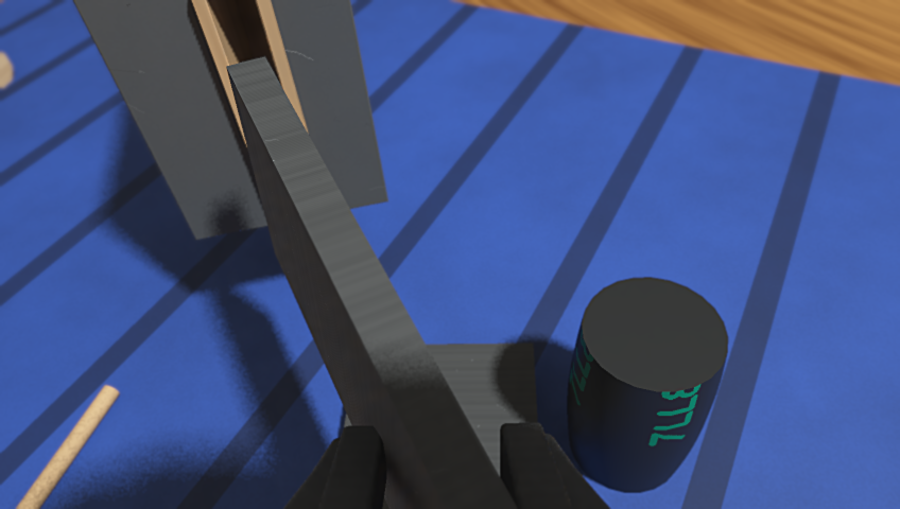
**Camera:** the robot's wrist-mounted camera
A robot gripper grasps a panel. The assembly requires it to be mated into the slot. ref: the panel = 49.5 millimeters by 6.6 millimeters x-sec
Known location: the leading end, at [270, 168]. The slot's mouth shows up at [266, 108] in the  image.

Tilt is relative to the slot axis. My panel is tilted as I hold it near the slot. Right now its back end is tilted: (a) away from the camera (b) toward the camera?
a
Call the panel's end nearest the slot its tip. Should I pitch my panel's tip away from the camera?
Yes.
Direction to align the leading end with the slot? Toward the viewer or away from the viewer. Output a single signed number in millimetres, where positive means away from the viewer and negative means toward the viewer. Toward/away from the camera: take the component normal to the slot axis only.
-1
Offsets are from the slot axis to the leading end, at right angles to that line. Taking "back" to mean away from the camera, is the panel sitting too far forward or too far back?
too far back
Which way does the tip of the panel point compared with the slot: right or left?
Left
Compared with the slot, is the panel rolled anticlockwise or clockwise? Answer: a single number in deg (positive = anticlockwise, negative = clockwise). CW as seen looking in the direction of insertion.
-5
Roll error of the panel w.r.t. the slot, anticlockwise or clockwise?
clockwise
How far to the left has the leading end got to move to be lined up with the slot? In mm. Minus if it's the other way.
0
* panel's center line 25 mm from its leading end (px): [315, 260]
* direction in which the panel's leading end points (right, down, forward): [-0.46, -0.72, 0.52]
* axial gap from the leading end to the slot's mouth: 20 mm
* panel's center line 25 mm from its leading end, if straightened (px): [274, 259]
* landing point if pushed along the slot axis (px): [267, 112]
